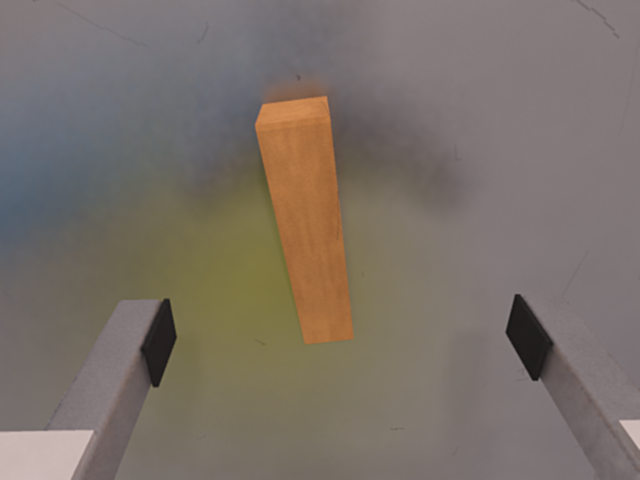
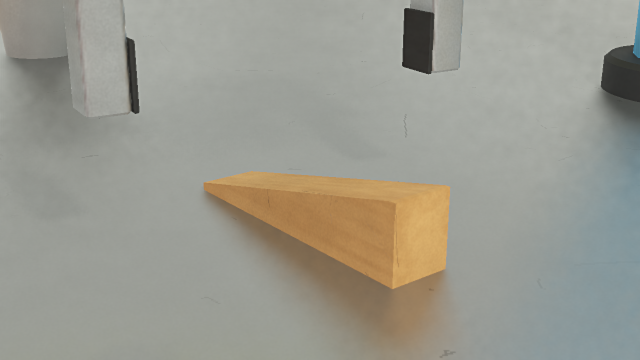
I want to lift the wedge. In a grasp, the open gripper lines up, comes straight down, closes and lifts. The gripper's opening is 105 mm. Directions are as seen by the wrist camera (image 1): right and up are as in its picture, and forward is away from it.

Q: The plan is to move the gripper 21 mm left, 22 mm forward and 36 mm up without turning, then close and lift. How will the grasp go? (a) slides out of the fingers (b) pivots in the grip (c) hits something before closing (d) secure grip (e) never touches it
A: d

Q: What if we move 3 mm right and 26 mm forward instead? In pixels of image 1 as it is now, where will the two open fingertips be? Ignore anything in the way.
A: (205, 305) and (489, 302)

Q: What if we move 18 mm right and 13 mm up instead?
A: (232, 277) and (566, 273)

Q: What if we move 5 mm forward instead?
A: (178, 314) and (503, 310)
